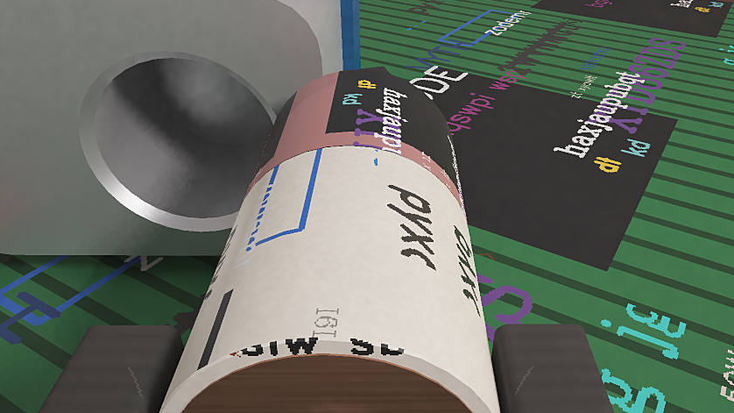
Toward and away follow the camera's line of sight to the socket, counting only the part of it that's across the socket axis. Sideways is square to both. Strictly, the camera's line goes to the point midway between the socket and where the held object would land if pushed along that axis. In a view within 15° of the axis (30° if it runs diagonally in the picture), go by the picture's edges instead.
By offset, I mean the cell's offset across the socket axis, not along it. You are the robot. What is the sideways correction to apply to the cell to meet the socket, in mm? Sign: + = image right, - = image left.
-31 mm
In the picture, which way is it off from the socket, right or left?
right
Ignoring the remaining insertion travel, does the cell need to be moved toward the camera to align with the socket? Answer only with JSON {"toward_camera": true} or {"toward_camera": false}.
{"toward_camera": false}
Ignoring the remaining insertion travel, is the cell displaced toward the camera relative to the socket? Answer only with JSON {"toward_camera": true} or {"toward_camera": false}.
{"toward_camera": true}
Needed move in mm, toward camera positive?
-17 mm
